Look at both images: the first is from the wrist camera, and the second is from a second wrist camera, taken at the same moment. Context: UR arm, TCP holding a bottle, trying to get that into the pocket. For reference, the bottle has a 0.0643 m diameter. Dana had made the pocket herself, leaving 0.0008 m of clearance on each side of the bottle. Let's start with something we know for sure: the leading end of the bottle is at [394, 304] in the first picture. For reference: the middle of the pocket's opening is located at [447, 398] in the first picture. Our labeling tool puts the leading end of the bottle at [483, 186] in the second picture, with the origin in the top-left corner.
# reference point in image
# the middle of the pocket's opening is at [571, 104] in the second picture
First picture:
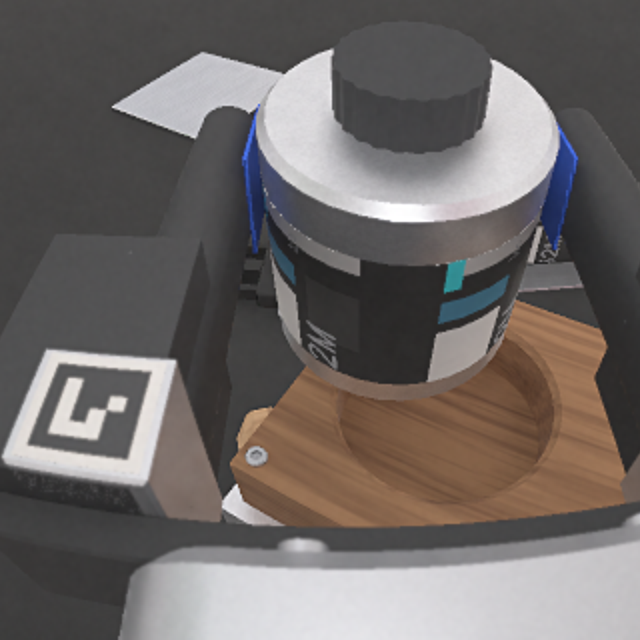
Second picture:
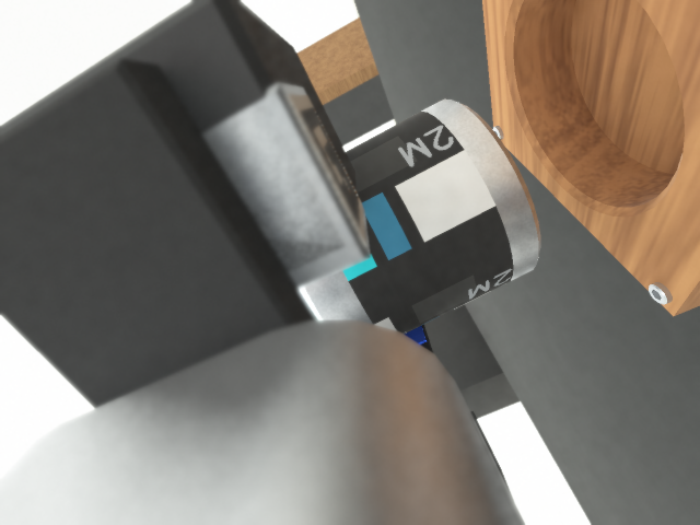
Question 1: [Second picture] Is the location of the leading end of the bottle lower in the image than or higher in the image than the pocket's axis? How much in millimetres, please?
10.7 mm lower
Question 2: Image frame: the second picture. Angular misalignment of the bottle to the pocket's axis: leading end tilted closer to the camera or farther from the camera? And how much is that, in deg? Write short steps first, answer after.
If it were straight, the bottle would be seen about 75° from end-on
It's seen about 72° from end-on
Its tail end leans 75 - 72 = 3° closer to the camera, so its leading end points farther from the camera
Answer: 3° farther
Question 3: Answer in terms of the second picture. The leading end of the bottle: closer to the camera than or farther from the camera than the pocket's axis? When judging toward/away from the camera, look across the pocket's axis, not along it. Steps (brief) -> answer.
The second picture: leading end at [483, 186], pocket at [571, 104]
The first picture: leading end at [394, 304], pocket at [447, 398]
Let g be the gap along the axis, d the offset away from the second picture's camera, and s the offset downward in the second picture
s ≈ 10.7 mm
In the second picture it looks 31.6 mm out along the axis: 0.88 g + 0.47 d - 0.02 s = 31.6
In the first picture it looks -20.5 mm across the axis (right is positive): -0.57 d - 0.82 s = -20.5
Solving: g = 25.2 mm, d = 20.6 mm
Answer: farther
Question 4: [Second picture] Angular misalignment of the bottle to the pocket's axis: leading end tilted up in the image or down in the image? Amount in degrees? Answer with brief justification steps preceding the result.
Leading end at [483, 186]
30 mm back along its center line: [405, 227]
If it were straight, that would be at [404, 225]
The difference has a component of 1.8 px down in the image
At about 2.84 px/mm, that's 1.8 / 2.84 = 0.6 mm
Its tail end leans asin(0.6 / 30) = 1° that way, so its leading end points up in the image
Answer: 1° up
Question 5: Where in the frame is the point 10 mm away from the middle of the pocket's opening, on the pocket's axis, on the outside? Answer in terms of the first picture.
[452, 380]
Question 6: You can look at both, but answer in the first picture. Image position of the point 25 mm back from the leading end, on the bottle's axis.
[399, 244]
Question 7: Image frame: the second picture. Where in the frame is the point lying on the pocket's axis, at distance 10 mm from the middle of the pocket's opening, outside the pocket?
[537, 121]
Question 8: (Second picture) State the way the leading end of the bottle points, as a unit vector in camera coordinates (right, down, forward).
[0.89, -0.46, -0.07]
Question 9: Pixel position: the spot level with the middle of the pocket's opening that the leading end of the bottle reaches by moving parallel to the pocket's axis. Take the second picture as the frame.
[554, 152]
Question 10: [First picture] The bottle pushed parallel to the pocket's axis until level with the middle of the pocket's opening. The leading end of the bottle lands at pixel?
[389, 356]
